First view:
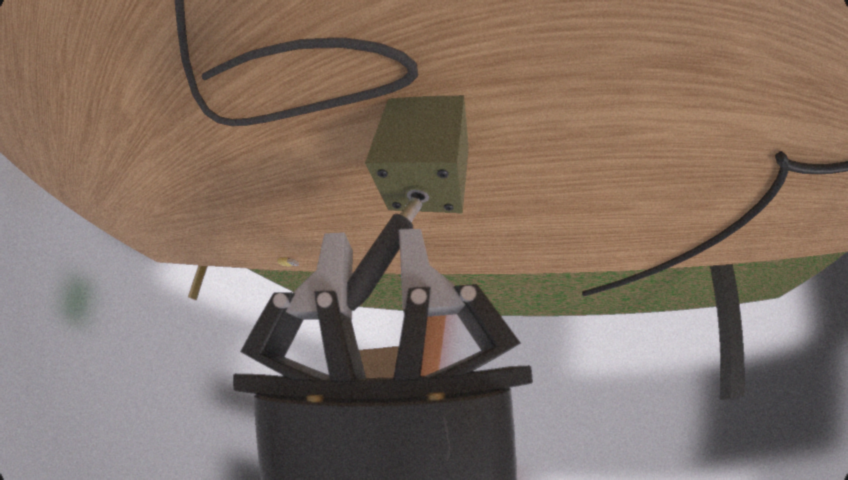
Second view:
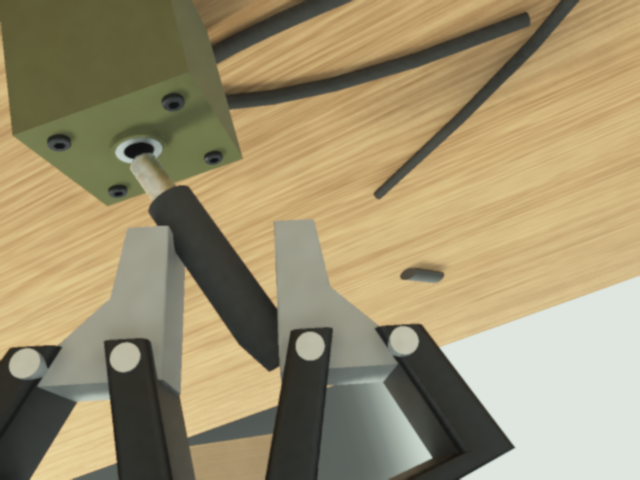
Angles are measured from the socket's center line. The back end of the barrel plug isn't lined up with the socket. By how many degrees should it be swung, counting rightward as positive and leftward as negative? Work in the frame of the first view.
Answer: +20.1°
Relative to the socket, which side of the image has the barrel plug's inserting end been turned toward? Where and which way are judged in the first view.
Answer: Right
